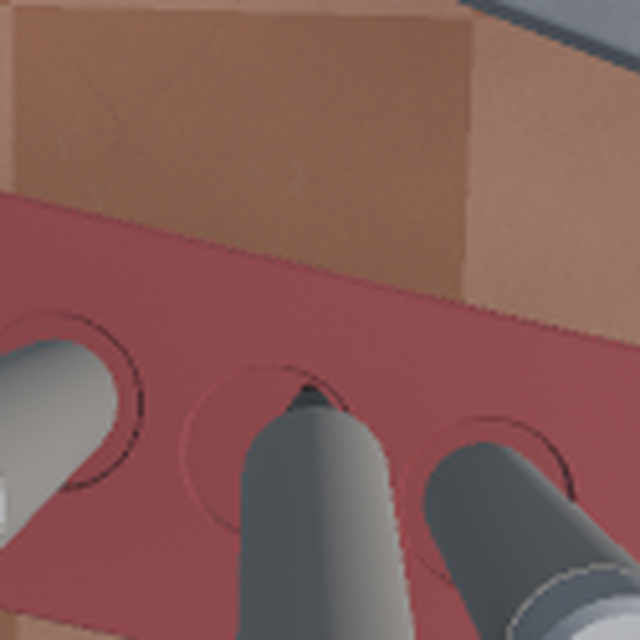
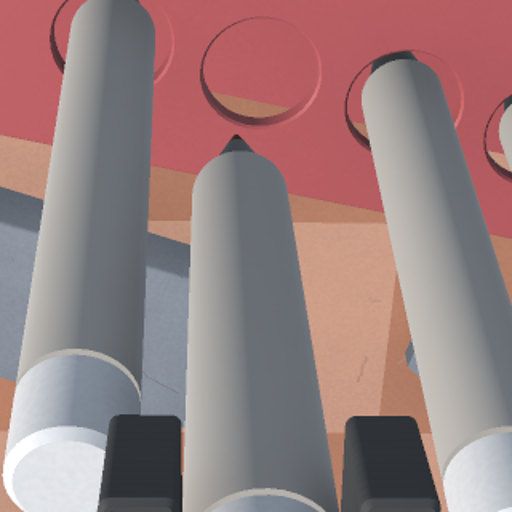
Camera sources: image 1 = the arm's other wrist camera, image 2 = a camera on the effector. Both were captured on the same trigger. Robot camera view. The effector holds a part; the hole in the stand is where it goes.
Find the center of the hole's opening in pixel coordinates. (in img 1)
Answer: [270, 455]

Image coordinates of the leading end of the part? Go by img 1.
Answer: [309, 388]

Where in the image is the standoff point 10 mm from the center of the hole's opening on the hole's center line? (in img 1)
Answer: [269, 464]

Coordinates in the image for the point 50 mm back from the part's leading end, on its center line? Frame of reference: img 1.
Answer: [320, 556]

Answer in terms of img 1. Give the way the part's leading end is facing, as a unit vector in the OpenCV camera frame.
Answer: [-0.02, -0.43, 0.90]

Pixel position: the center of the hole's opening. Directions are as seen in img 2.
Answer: [261, 74]

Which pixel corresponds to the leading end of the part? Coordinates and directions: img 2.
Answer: [236, 138]

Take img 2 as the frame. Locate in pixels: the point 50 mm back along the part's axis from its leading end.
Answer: [243, 250]

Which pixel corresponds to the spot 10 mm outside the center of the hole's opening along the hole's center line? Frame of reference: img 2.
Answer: [263, 103]

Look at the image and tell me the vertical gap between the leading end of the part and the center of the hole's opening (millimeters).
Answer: 7 mm

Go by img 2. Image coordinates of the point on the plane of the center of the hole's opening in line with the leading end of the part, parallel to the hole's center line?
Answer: [235, 117]

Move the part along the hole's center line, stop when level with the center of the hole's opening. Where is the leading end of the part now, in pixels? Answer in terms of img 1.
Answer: [308, 384]

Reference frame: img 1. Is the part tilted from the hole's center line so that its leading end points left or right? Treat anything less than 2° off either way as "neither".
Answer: neither

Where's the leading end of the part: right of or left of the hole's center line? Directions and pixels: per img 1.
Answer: Right

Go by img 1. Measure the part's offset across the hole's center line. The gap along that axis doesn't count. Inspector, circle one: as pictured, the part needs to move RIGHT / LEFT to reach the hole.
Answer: Left

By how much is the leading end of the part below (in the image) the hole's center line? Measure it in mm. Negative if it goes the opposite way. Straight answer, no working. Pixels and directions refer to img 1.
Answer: -7

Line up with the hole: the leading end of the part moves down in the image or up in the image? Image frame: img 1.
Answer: Down

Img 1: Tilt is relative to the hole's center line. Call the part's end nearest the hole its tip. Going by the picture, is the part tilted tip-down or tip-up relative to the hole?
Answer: tip-up

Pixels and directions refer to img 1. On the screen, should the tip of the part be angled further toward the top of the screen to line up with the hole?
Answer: No

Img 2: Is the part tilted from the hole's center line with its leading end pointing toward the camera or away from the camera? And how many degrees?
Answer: Away, 12.0°

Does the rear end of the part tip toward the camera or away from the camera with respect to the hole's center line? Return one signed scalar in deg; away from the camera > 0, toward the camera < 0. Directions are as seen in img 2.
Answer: -12.0
